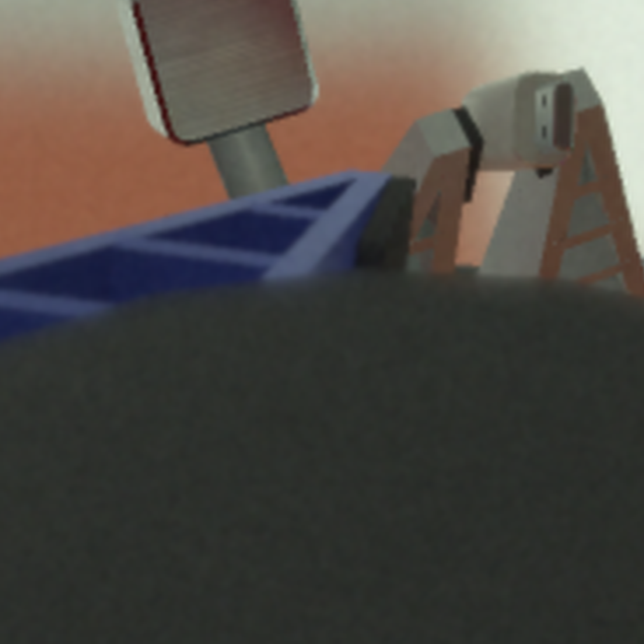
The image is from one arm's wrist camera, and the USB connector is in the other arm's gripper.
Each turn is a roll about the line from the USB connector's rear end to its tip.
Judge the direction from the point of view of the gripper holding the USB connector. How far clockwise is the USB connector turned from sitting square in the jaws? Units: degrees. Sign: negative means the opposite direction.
-19

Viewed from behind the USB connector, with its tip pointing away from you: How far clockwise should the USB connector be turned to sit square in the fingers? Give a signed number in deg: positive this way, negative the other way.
+19

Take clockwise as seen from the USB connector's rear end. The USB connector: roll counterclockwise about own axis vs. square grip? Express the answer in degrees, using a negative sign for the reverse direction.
+19

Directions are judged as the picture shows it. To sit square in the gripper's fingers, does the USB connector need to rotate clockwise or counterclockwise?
Counterclockwise
